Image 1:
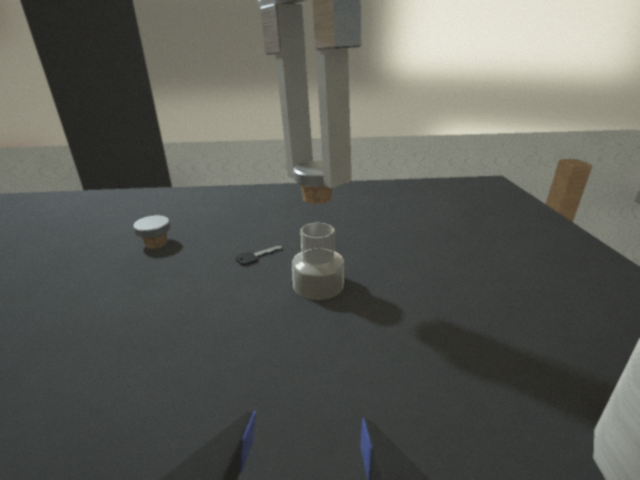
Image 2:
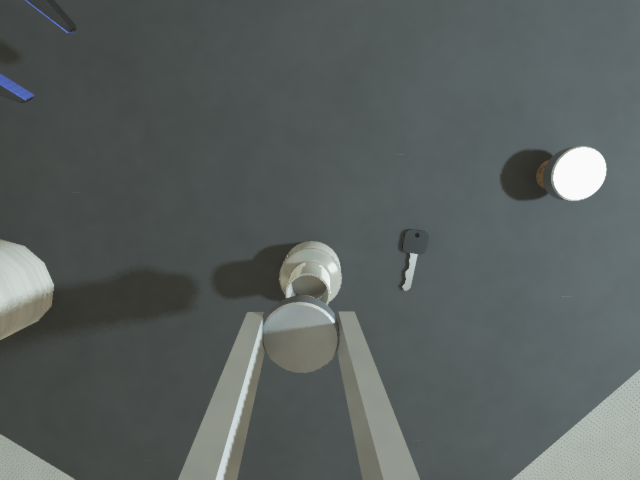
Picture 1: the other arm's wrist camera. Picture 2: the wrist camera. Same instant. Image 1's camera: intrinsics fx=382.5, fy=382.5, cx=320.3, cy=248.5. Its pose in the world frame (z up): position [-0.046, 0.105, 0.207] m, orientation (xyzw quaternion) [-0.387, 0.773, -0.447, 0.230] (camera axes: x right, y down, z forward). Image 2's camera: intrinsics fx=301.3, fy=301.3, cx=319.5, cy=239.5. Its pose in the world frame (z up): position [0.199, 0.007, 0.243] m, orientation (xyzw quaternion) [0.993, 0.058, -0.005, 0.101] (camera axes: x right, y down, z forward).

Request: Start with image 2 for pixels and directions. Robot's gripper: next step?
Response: It's lined up and straight, so push it straight in.
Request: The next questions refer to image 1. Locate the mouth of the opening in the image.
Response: (317, 229)
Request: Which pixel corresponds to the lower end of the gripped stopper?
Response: (317, 198)
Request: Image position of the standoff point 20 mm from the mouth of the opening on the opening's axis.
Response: (317, 208)
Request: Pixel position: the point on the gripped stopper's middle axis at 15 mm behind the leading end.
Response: (316, 181)
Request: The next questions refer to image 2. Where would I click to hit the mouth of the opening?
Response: (307, 294)
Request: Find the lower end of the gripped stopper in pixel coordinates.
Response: (304, 314)
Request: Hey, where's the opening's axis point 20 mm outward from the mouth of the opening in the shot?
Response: (305, 307)
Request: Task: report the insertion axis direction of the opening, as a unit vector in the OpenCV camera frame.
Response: [0.02, -0.20, 0.98]
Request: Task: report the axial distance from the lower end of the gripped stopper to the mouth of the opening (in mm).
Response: 29
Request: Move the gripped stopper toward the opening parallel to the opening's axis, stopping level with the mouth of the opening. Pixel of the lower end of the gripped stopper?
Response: (307, 294)
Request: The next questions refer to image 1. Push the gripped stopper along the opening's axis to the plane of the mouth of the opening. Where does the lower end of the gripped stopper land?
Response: (317, 229)
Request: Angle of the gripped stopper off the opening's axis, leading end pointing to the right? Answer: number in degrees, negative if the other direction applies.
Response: 0
